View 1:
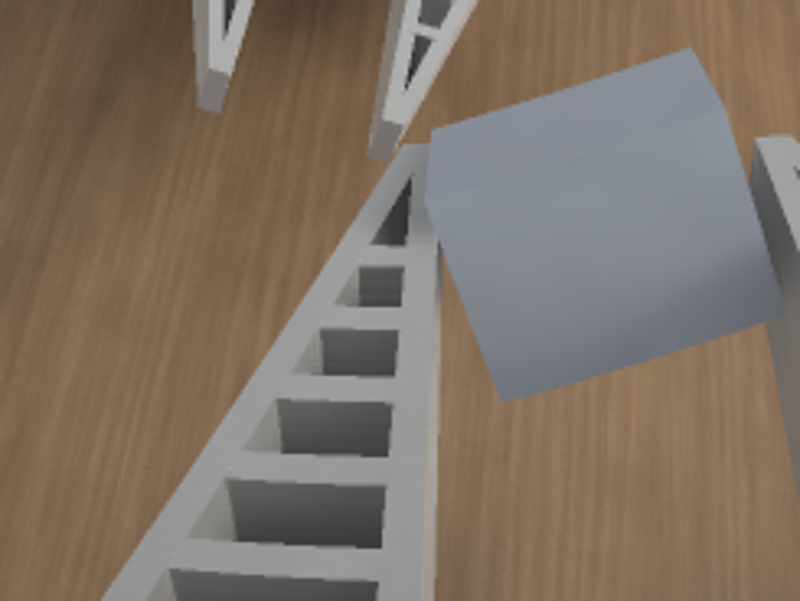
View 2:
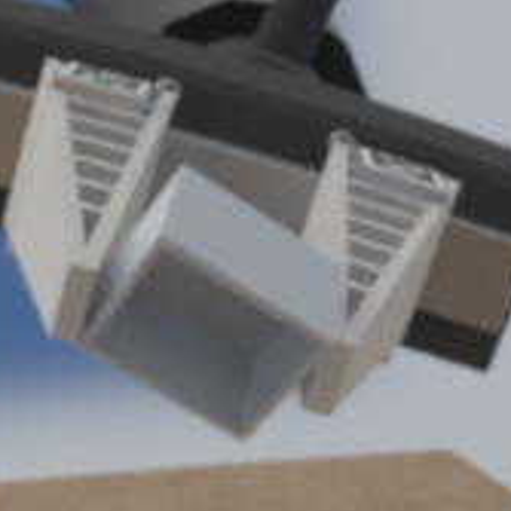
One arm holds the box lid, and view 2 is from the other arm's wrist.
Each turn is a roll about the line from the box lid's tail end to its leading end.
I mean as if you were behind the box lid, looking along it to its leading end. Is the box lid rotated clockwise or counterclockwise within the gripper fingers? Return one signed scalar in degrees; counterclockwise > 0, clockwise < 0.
+18
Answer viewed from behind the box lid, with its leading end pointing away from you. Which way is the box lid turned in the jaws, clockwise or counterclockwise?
Counterclockwise
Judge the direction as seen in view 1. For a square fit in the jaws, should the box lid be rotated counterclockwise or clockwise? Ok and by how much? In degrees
18° clockwise
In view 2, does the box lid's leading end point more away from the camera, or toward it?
Toward
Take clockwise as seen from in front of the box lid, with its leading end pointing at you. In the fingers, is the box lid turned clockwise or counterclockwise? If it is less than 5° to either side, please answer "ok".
Clockwise
